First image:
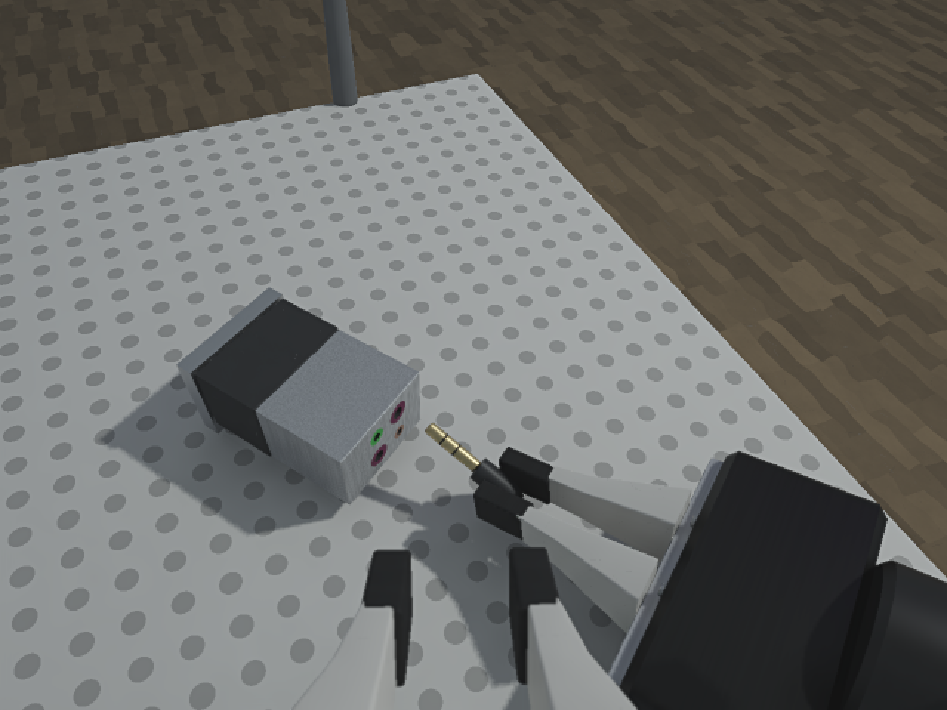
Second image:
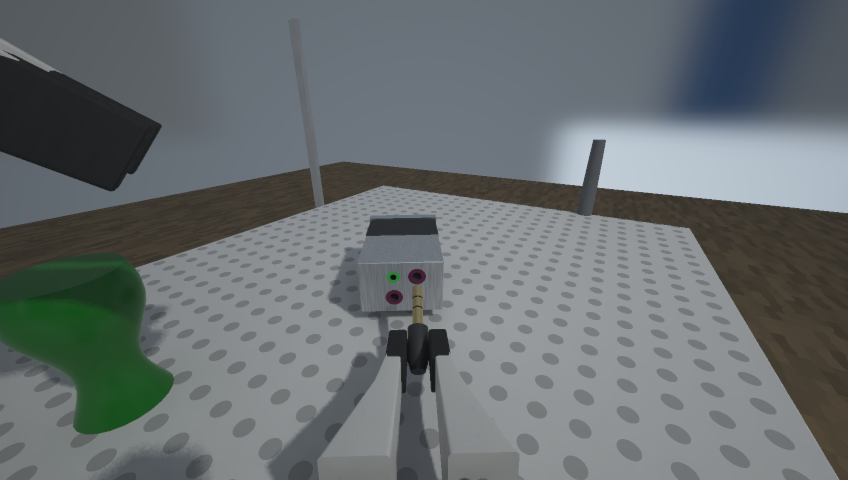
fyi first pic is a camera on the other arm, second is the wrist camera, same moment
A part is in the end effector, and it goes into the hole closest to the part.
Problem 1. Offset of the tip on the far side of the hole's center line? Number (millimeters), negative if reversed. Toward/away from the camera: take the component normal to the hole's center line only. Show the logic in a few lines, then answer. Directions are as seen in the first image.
The first image: tip at (427, 426), hole at (397, 412)
The second image: tip at (417, 286), hole at (417, 276)
Let g be the gap along the axis, d the offset away from the first image's camera, and s the offset downward in the first image
s ≈ -1.1 mm
In the first image it looks 15.4 mm out along the axis: 0.93 g + 0.36 d = 15.4
In the second image it looks 6.5 mm out along the axis: 0.5 g + 0.77 d + 0.39 s = 6.5
Solving: g = 17.5 mm, d = -2.3 mm
Answer: -2.3
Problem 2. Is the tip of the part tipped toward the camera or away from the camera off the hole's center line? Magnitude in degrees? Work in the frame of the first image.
Toward, 17 degrees
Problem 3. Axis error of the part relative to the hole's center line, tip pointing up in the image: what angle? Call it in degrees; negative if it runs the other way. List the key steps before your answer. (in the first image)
Tip at (427, 426)
30 mm back along its center line: (477, 467)
If it were straight, that would be at (482, 457)
The difference has a component of 11.8 px down in the image
At about 2.2 px/mm, that's 11.8 / 2.2 = 5.4 mm
Its back end leans asin(5.4 / 30) = 10° that way, so its tip points up in the image
Answer: 10
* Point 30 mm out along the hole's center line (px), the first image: (450, 441)
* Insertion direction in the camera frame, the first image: [-0.85, -0.43, 0.31]
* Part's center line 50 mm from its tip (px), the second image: (418, 362)
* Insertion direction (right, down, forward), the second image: [-0.04, -0.39, 0.92]
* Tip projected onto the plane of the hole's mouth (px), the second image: (416, 273)
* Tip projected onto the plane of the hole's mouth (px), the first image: (397, 409)
